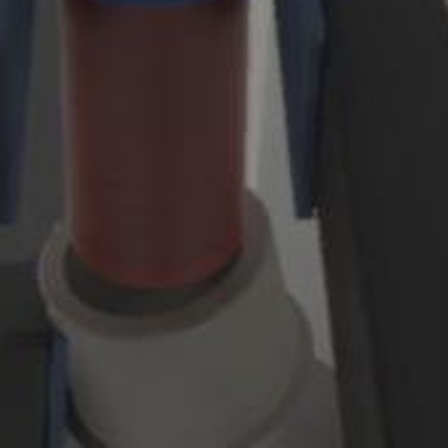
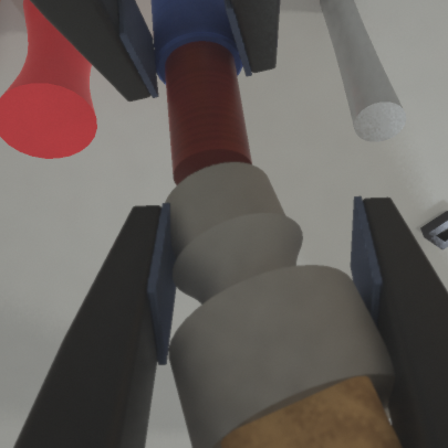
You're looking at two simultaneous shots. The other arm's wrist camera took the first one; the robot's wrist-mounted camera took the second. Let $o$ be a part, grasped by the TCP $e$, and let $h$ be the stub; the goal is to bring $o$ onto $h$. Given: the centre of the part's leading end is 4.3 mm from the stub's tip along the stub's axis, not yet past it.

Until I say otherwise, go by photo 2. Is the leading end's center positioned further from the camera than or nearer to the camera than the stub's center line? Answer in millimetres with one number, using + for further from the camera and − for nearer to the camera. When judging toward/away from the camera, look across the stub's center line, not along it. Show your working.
Photo 2: leading end at [217, 200], stub at [213, 173]
Photo 1: leading end at [154, 245], stub at [156, 219]
Let g be the gap along the axis, d the offset away from photo 2's camera, and s the offset to the right in photo 2
s ≈ 0.1 mm
In photo 2 it looks 4.5 mm out along the axis: 0.82 g + 0.58 d = 4.5
In photo 1 it looks 1.9 mm out along the axis: 0.72 g - 0.68 d - 0.11 s = 1.9
Solving: g = 4.3 mm, d = 1.7 mm
Final answer: 1.7
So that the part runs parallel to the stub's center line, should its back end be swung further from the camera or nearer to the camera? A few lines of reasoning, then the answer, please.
If it were straight, the part would be seen about 57° from end-on
It's seen about 53° from end-on
Its back end leans 57 - 53 = 4° nearer to the camera, so its leading end points further from the camera
Final answer: Further
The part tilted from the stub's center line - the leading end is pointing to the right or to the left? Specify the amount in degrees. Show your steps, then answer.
Leading end at [217, 200]
30 mm back along its center line: [280, 365]
If it were straight, that would be at [240, 382]
The difference has a component of 41.5 px to the right
At about 7.34 px/mm, that's 41.5 / 7.34 = 5.7 mm
Its back end leans asin(5.7 / 30) = 11° that way, so its leading end points to the left
Final answer: Left, 11 degrees
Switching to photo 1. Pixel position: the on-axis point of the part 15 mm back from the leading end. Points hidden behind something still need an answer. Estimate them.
[192, 390]
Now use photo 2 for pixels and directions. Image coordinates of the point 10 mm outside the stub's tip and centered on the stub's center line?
[219, 224]
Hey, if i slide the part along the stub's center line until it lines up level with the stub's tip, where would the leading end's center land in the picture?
[214, 179]
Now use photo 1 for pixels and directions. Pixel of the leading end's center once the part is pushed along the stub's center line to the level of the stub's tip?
[153, 203]
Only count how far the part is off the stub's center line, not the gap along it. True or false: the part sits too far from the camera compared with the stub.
True
